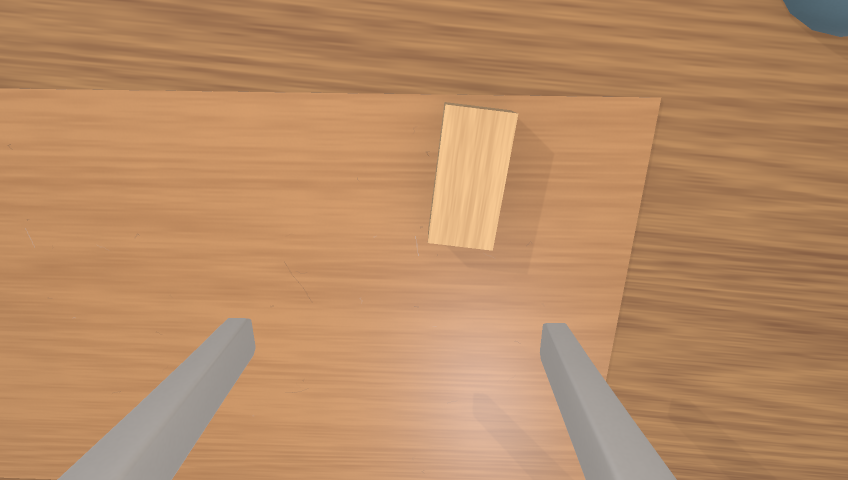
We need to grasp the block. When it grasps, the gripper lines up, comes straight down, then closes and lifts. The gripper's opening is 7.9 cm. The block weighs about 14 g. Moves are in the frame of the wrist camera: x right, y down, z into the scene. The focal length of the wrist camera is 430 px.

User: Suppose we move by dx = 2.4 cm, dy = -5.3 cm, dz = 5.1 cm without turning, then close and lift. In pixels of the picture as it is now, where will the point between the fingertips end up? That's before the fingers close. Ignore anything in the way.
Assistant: (465, 173)

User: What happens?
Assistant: It's held firmly, and lifts cleanly.

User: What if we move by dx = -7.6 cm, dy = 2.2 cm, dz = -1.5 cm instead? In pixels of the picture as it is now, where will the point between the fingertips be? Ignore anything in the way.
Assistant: (74, 443)

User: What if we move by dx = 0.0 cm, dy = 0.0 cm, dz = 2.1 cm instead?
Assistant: (400, 321)

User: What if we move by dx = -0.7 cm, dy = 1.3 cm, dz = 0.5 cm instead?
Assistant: (372, 377)

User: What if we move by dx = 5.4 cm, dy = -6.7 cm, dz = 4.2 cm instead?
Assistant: (549, 132)
